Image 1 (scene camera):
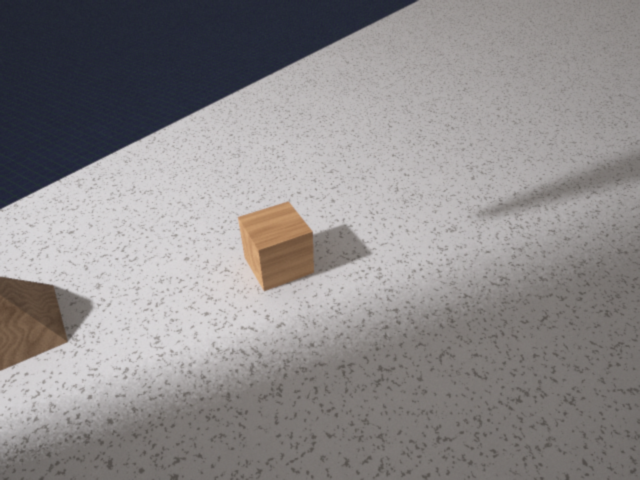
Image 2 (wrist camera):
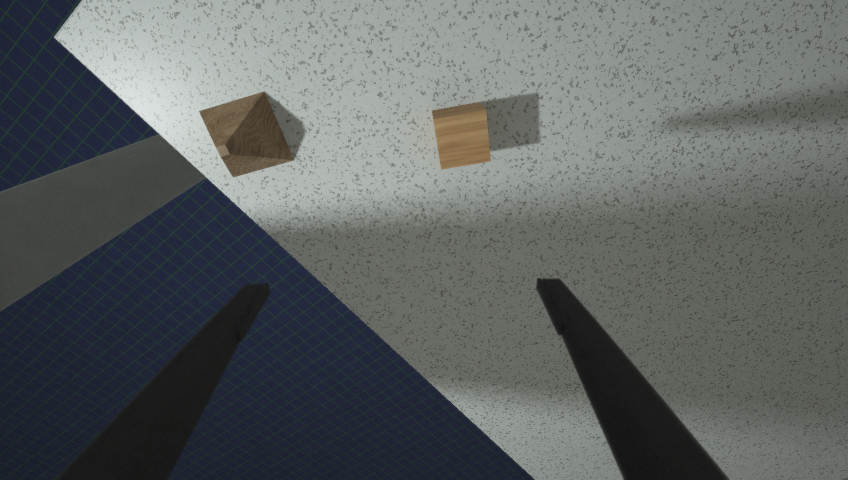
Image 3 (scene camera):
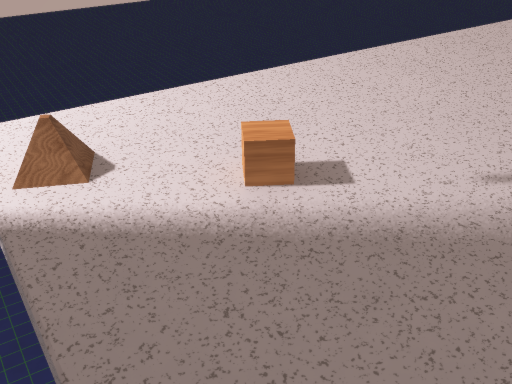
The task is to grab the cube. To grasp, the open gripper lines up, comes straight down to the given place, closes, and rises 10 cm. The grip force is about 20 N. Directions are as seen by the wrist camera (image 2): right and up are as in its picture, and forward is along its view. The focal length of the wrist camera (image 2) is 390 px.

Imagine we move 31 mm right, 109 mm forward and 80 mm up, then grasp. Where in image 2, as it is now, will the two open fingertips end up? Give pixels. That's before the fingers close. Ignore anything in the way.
[388, 139] and [535, 137]

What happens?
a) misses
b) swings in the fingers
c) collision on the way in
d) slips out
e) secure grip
e

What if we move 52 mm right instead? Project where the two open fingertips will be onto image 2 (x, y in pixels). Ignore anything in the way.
[417, 287] and [683, 282]

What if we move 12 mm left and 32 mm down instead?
[235, 379] and [502, 374]
